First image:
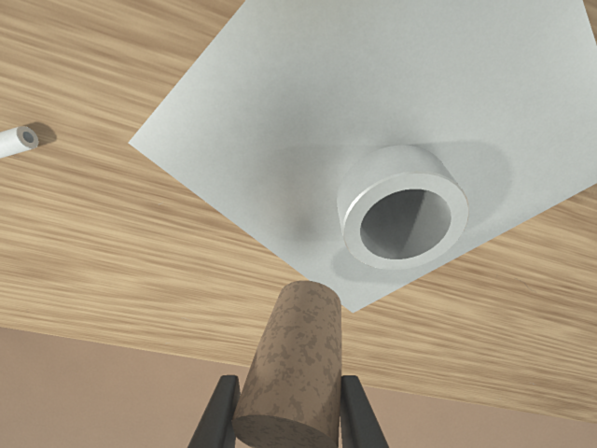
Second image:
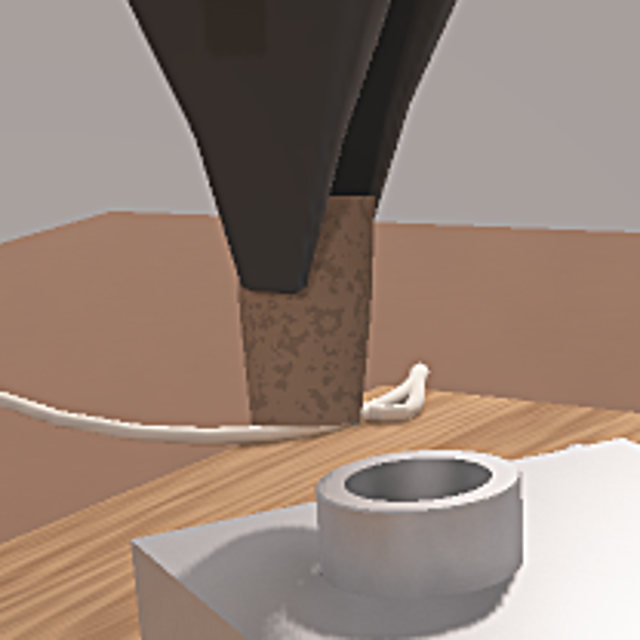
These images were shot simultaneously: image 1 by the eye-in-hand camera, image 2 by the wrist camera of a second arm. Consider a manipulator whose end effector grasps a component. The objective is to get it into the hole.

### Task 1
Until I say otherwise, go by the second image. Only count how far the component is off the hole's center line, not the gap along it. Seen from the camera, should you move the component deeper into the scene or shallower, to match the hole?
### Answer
Shallower
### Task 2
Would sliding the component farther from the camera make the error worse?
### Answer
Yes
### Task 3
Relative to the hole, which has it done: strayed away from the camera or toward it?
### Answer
away
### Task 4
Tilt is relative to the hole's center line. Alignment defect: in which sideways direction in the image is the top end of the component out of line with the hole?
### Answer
Right
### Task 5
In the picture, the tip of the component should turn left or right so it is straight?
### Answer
right
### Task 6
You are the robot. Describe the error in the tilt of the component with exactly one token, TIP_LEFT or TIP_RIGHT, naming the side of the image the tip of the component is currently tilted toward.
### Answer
TIP_LEFT
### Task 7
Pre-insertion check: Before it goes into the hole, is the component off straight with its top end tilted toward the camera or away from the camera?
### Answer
Its top end is tilted 11° away from the camera.
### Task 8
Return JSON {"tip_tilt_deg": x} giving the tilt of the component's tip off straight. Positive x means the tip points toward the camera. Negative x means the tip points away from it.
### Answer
{"tip_tilt_deg": 11}
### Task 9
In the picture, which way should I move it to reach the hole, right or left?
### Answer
right
